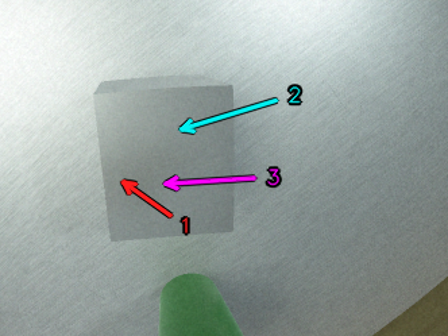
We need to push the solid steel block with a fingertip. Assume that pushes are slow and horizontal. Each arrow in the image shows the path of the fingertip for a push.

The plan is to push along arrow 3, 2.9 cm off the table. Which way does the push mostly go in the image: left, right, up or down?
left

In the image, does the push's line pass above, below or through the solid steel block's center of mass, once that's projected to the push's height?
Below it

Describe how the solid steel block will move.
It slides, and turns clockwise by about 40° (seen from above).
